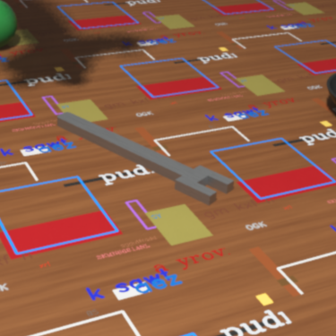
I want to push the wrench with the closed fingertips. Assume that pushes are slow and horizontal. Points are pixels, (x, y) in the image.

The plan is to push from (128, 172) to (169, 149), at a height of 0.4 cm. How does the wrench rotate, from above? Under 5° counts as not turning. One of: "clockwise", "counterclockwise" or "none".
counterclockwise
